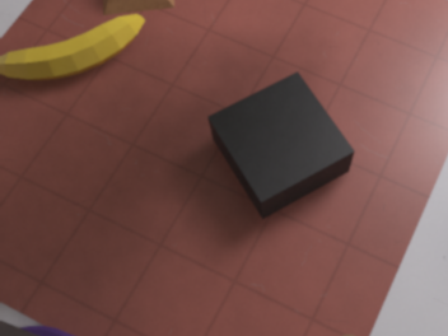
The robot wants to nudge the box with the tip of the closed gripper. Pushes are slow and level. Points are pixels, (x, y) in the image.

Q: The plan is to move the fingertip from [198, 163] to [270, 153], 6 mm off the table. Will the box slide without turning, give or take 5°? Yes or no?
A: Yes

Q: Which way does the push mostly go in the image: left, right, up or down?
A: right
